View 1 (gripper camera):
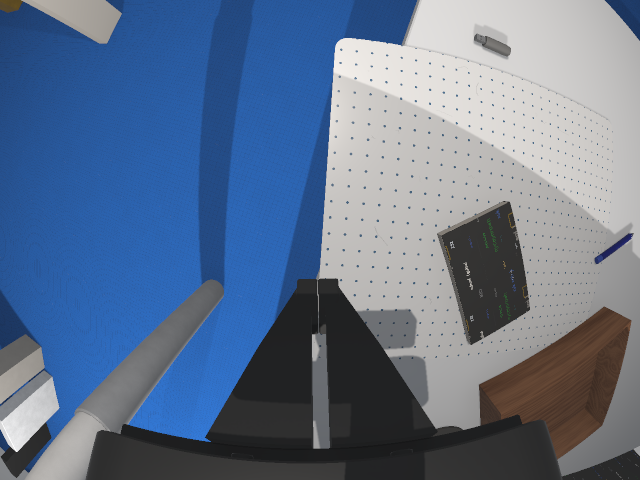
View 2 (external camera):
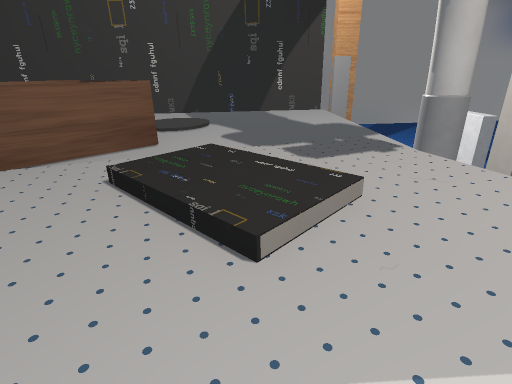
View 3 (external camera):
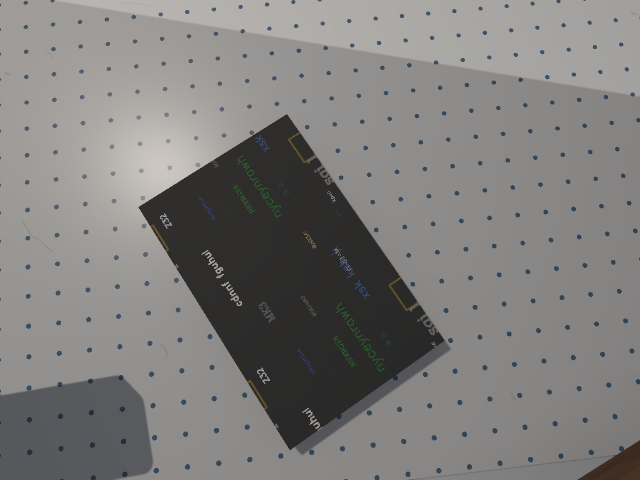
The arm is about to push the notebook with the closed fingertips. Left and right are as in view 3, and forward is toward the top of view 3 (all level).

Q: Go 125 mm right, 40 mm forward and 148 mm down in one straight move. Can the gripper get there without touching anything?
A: Yes.
